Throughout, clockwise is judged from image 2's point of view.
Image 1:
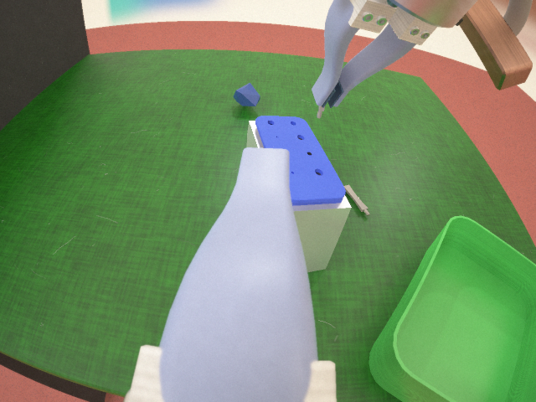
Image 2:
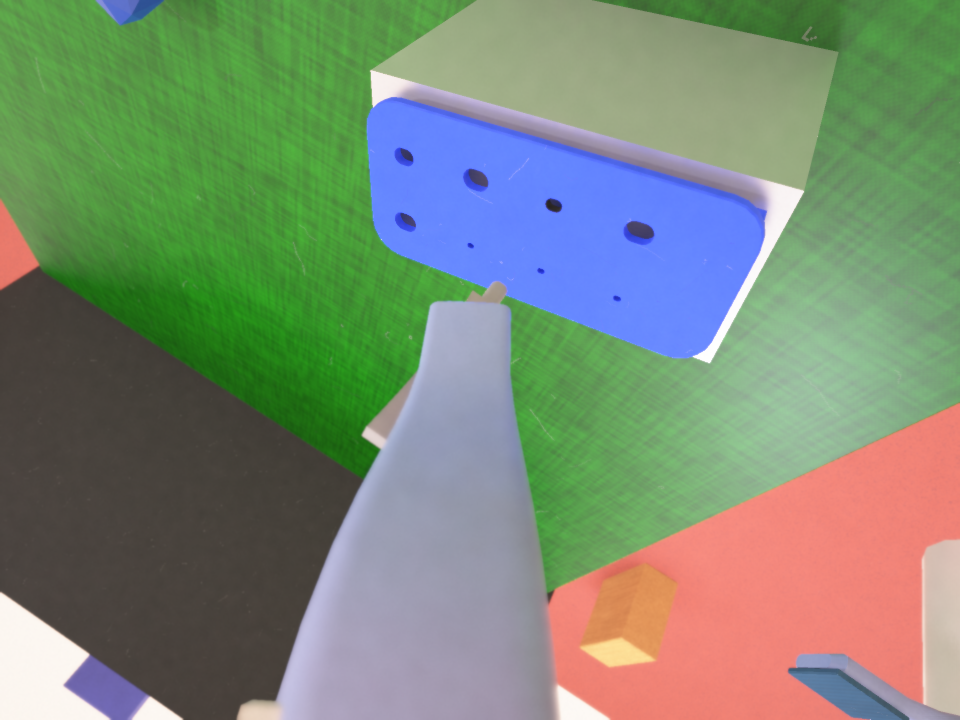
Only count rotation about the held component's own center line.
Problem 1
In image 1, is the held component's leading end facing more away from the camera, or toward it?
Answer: Away
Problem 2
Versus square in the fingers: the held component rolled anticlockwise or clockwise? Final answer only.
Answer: Clockwise
